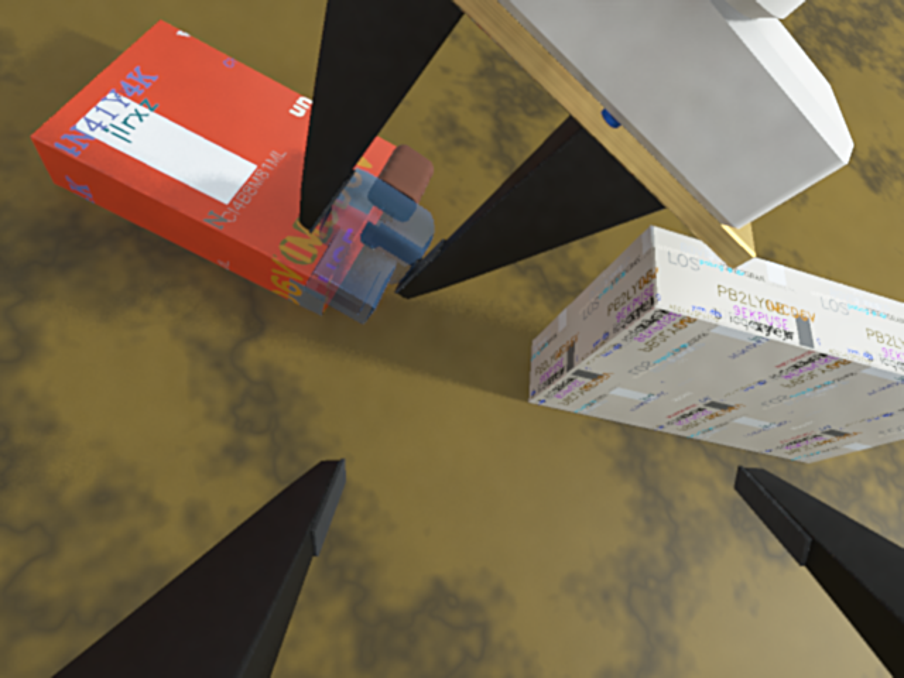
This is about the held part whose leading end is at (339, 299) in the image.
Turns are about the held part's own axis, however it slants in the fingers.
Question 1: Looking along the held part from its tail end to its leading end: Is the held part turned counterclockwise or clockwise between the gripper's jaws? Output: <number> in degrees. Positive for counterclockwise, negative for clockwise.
-6.1

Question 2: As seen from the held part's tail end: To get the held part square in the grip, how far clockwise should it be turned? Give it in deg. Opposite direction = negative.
-6.1
